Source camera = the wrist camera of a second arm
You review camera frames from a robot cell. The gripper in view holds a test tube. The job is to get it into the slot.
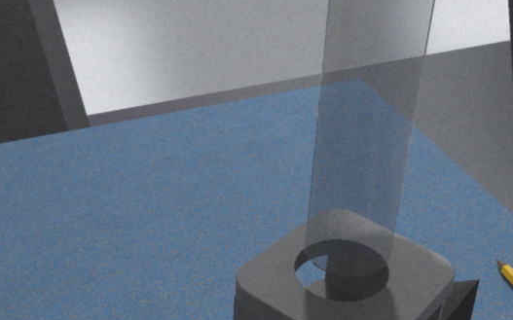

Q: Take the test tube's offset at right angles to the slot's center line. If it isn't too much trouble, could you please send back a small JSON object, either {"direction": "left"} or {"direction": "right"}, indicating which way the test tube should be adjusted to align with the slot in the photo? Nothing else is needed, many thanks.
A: {"direction": "left"}
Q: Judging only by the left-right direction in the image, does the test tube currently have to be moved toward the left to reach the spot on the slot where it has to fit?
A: Yes
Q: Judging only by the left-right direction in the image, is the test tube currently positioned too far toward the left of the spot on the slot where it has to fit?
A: No
